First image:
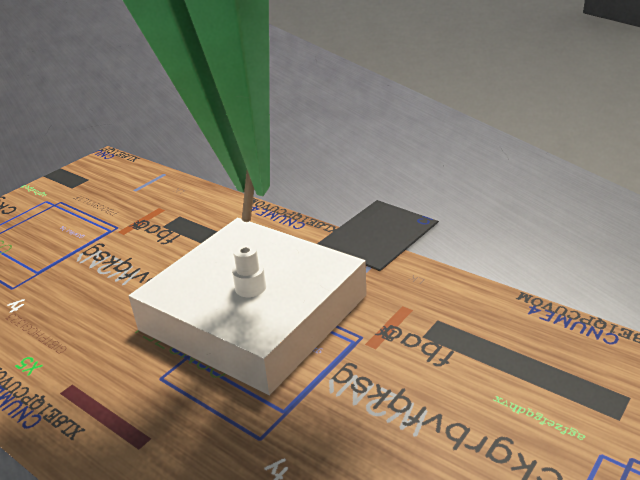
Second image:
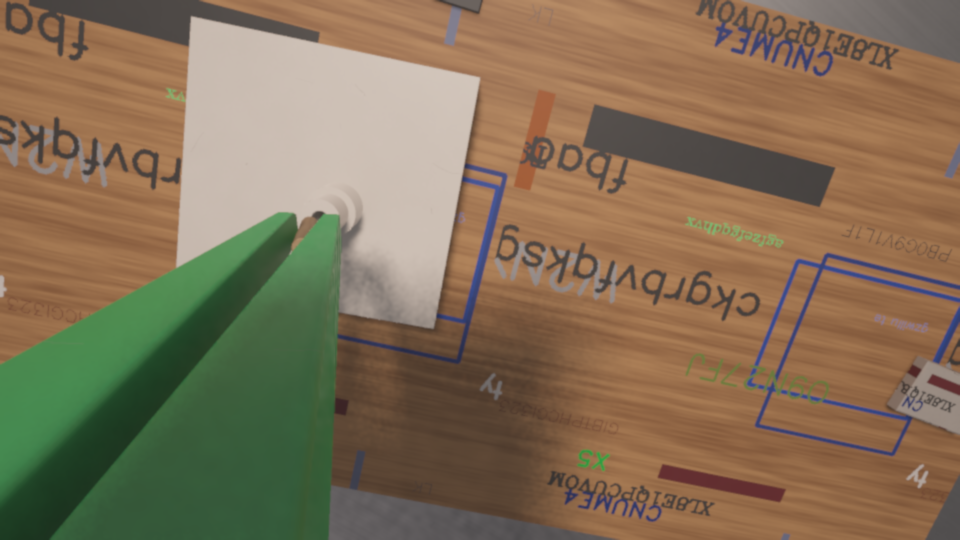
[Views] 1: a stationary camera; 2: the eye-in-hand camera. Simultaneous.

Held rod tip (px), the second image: [309, 224]
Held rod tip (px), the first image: [246, 219]
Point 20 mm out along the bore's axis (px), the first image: [239, 212]
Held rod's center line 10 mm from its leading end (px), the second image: [307, 232]

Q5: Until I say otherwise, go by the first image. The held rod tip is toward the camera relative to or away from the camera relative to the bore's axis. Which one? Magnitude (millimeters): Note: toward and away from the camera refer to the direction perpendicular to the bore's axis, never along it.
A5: 0 mm
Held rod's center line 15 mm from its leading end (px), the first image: [249, 191]
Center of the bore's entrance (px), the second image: [319, 219]
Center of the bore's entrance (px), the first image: [244, 250]
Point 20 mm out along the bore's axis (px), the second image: [296, 235]
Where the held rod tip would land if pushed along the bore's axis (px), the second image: [326, 213]

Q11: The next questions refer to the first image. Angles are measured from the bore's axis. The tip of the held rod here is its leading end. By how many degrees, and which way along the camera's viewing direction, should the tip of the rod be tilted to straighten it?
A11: 7° toward the camera

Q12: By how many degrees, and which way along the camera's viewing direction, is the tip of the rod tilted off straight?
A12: 7° away from the camera

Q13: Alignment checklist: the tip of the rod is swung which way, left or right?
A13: left

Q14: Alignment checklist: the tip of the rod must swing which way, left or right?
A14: right
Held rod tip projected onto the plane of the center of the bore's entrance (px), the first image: [250, 249]
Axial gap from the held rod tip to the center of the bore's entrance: 16 mm
